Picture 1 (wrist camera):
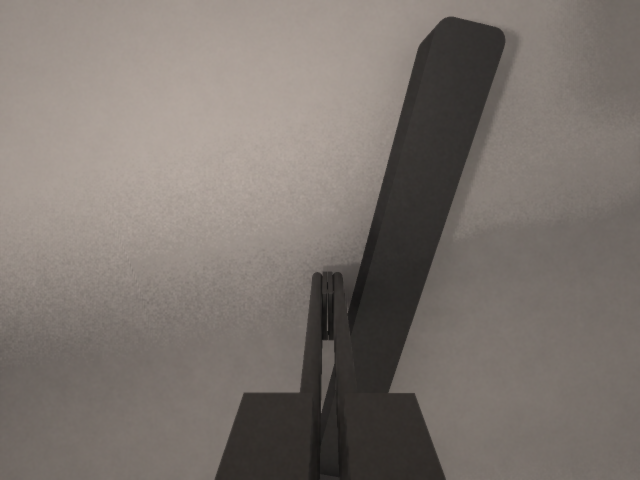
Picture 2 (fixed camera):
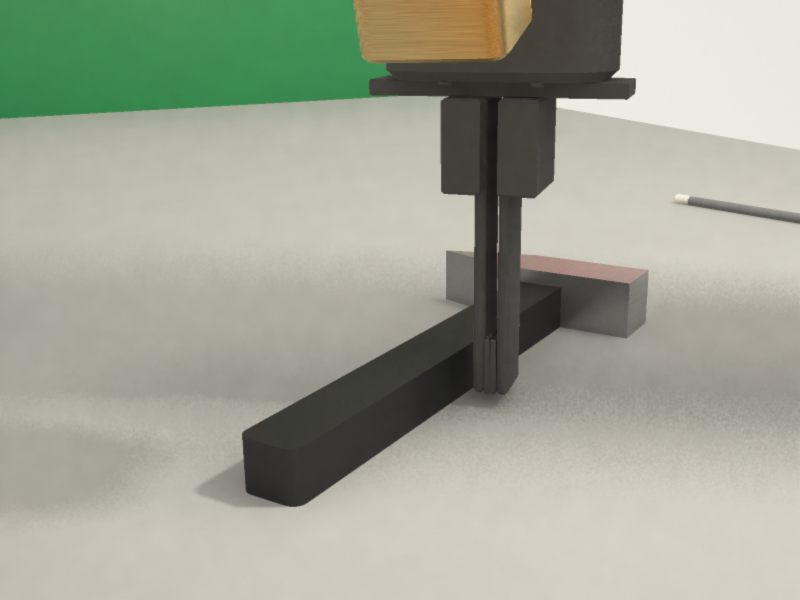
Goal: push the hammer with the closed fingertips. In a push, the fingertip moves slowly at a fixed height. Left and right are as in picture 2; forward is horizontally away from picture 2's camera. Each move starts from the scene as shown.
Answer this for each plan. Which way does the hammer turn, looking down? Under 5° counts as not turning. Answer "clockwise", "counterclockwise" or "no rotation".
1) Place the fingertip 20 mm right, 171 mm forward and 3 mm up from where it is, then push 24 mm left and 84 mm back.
counterclockwise
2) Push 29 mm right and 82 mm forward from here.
clockwise
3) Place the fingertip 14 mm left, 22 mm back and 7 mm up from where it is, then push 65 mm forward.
clockwise
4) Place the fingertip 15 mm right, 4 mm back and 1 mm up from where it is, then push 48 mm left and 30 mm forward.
clockwise
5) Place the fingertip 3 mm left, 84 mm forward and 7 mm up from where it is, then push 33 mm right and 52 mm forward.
clockwise
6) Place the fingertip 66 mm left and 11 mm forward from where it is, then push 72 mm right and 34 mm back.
counterclockwise
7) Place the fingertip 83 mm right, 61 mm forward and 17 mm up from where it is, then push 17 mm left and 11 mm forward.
no rotation
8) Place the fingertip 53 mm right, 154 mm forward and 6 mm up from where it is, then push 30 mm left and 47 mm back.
counterclockwise
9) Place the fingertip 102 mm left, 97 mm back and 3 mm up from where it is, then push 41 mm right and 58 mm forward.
no rotation
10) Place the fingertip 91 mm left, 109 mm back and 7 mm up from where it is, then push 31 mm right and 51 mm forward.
no rotation
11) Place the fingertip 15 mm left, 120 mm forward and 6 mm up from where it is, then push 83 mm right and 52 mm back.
counterclockwise
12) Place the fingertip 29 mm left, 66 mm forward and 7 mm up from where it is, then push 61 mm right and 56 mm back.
counterclockwise
